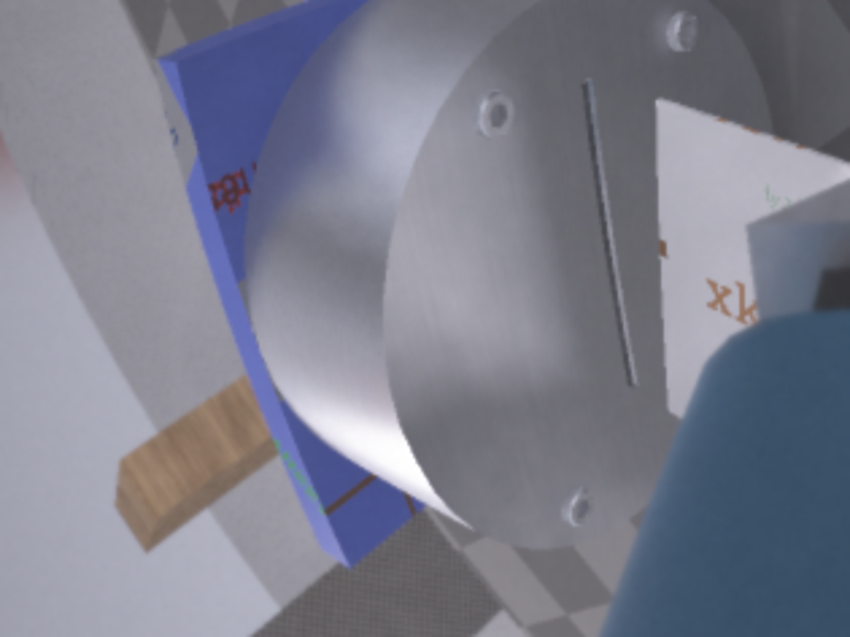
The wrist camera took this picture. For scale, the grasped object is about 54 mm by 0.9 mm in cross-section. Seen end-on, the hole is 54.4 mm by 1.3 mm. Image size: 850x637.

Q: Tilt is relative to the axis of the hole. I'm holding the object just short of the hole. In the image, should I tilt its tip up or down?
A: Down

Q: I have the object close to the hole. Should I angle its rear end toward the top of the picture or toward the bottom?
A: Top

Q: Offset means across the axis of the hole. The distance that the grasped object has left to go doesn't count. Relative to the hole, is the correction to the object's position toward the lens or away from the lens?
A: Away from the lens

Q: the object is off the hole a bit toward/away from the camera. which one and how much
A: toward, 2.5 mm

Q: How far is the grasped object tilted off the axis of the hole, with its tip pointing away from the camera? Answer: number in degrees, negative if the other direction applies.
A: 2.8

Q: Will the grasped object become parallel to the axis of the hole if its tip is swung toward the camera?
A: Yes
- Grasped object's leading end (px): (662, 267)
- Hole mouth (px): (609, 245)
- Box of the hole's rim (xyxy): [584, 87, 634, 383]
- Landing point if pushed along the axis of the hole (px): (597, 250)
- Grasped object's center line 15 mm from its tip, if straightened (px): (743, 289)
